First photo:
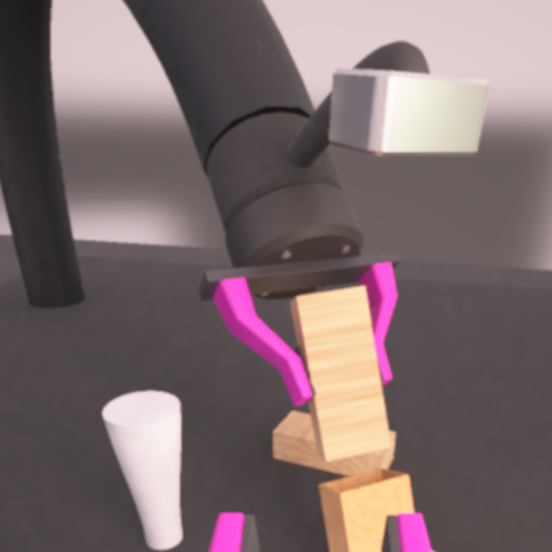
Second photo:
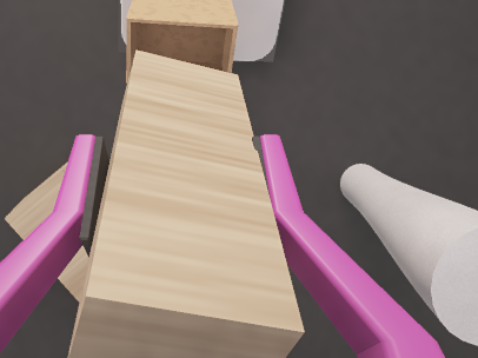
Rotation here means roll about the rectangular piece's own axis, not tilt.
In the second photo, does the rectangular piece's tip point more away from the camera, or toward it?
away
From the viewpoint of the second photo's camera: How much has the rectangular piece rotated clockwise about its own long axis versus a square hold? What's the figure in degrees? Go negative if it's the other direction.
16
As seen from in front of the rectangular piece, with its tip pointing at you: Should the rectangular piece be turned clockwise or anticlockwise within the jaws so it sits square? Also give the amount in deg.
clockwise, 16°
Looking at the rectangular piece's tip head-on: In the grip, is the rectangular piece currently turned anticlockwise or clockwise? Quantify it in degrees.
anticlockwise, 16°
